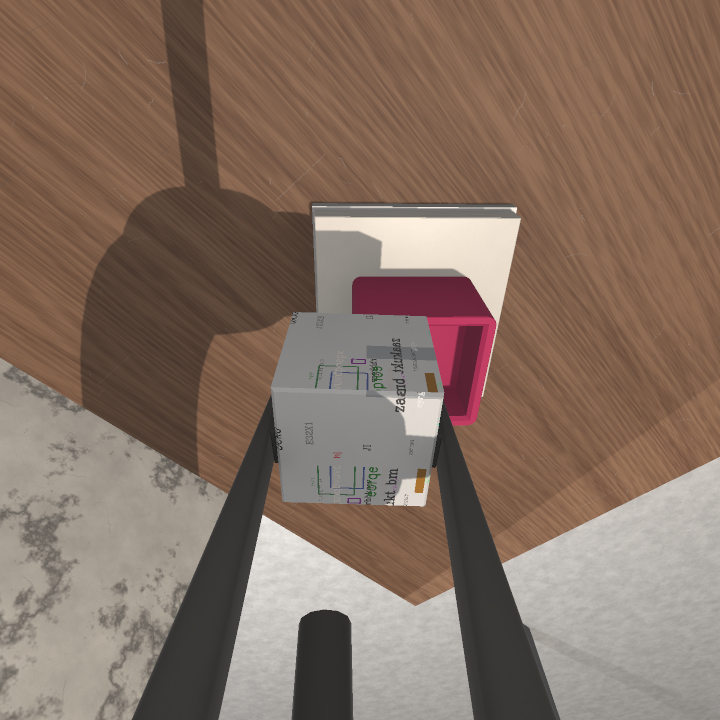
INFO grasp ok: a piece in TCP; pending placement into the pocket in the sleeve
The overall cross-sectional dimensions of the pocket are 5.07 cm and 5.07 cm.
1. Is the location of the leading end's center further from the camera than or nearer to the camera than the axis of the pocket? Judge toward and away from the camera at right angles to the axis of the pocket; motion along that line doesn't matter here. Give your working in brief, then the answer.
Leading end at [358, 367], pocket at [420, 376]
Gap along the axis ≈ 17.9 mm
Pushed straight in, it lands at [356, 344]
Its miss has a component of 42.0 px nearer to the camera
Scale that way ≈ 1.86 px/mm
Offset = 42.0 / 1.86 = 22.6 mm
So: nearer

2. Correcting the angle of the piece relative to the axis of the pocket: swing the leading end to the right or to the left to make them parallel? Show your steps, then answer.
Leading end at [358, 367]
30 mm back along its center line: [356, 416]
If it were straight, that would be at [361, 416]
The difference has a component of 4.5 px to the left
At about 2.89 px/mm, that's 4.5 / 2.89 = 1.6 mm
Its tail end leans asin(1.6 / 30) = 3° that way, so its leading end points to the right
So: left

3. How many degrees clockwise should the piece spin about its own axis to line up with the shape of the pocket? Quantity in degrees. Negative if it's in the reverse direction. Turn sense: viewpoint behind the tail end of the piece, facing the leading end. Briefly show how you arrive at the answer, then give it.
Across its leading end, its midline runs from [299, 365] to [417, 369]
Matched to the pocket, that would run from [299, 366] to [417, 368]
So it's rolled about 1° clockwise
So: -1

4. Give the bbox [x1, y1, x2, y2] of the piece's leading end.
[296, 313, 423, 414]

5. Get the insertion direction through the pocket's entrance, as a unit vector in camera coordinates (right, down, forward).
[-0.04, -0.55, 0.84]

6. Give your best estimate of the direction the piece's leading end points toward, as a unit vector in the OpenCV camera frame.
[0.01, -0.55, 0.83]
